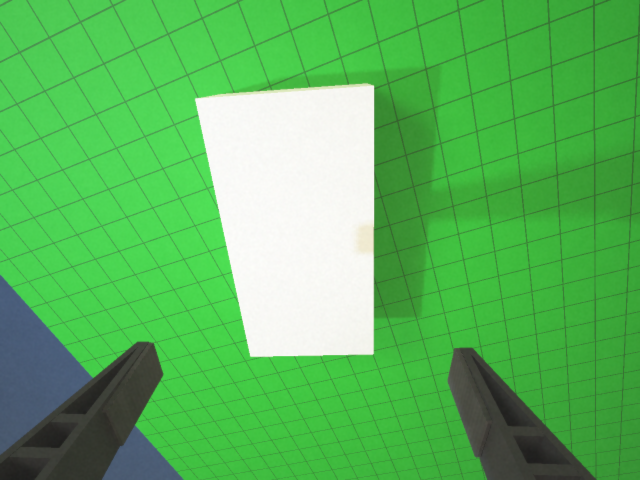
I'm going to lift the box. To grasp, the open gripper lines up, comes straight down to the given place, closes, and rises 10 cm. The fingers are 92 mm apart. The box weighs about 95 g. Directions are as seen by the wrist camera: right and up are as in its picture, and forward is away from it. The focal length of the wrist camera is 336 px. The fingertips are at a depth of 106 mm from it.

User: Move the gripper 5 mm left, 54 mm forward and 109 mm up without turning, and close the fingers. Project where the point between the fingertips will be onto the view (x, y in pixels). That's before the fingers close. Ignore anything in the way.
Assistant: (296, 91)

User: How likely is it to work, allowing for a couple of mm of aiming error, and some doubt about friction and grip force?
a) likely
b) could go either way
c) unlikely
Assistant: a
